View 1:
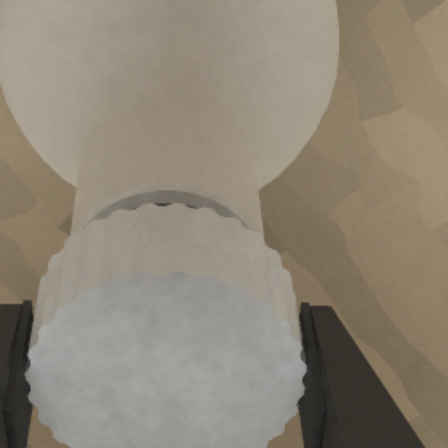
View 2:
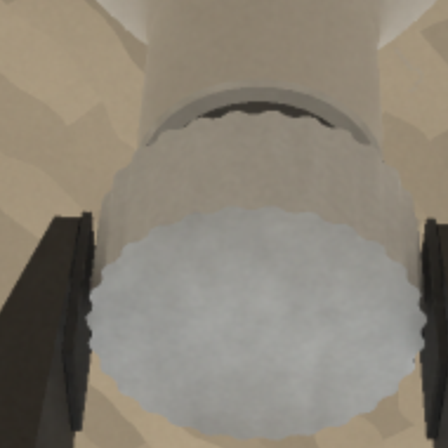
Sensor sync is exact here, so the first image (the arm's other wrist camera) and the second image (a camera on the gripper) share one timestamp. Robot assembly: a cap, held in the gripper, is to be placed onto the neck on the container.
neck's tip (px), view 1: (167,272)
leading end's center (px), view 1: (167,311)
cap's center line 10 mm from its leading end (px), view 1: (167,375)
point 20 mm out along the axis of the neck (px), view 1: (166,398)
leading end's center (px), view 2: (257,237)
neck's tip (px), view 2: (259,183)
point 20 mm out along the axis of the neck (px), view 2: (255,351)
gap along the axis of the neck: 7 mm
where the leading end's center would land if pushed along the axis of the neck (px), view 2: (259,183)
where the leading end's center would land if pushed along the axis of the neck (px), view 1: (167,272)

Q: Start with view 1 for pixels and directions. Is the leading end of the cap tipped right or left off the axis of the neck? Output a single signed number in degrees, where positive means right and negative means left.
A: 0

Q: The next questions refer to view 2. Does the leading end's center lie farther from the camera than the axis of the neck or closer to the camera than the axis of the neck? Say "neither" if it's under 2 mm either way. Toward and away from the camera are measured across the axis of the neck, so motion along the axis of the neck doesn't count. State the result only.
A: neither
